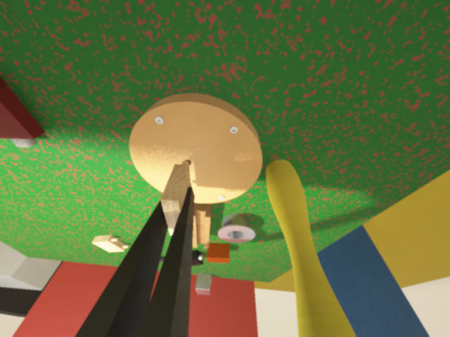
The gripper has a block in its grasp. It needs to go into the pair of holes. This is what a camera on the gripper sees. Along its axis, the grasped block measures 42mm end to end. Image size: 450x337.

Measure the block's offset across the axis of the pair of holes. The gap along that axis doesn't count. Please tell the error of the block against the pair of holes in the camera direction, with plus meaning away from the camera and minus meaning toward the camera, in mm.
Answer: -5 mm

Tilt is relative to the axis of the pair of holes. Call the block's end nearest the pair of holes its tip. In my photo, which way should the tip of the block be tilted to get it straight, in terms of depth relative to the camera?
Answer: Toward the camera

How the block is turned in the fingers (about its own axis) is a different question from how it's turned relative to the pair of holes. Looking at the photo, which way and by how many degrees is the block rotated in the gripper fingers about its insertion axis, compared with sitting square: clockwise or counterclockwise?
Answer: clockwise, 8°

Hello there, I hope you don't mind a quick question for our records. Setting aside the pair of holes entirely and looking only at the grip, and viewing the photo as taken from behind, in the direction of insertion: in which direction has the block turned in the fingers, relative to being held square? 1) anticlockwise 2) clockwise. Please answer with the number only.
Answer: 2

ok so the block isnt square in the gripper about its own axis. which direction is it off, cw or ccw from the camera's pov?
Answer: cw
